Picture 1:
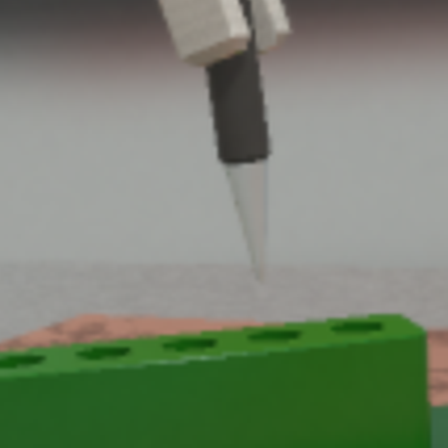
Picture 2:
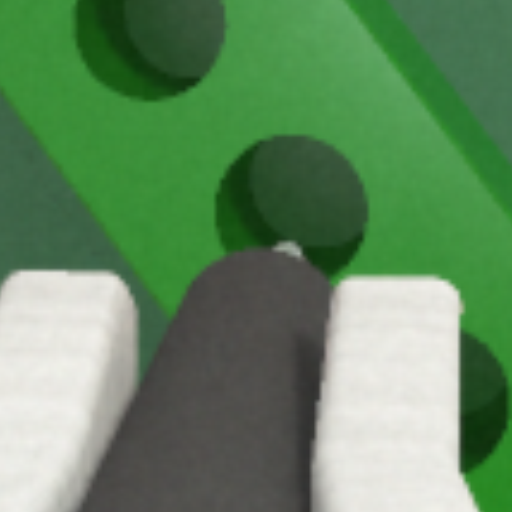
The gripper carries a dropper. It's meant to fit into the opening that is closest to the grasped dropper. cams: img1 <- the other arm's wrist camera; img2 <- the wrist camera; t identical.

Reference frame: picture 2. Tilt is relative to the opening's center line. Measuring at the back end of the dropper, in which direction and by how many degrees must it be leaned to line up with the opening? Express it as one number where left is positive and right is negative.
+2°
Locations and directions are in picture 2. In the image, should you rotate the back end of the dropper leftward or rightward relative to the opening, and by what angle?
Leftward, 2°
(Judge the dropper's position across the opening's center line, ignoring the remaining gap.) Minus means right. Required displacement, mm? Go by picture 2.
1 mm
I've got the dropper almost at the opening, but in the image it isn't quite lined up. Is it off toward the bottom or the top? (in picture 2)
bottom
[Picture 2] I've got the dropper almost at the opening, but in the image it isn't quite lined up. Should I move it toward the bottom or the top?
top
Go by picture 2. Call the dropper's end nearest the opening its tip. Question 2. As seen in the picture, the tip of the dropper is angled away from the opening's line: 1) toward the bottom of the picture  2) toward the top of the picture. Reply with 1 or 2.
2
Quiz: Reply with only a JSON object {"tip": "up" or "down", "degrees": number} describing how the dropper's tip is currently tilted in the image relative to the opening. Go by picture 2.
{"tip": "up", "degrees": 3}
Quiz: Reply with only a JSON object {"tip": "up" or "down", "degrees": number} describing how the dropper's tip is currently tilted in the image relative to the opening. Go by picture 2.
{"tip": "up", "degrees": 3}
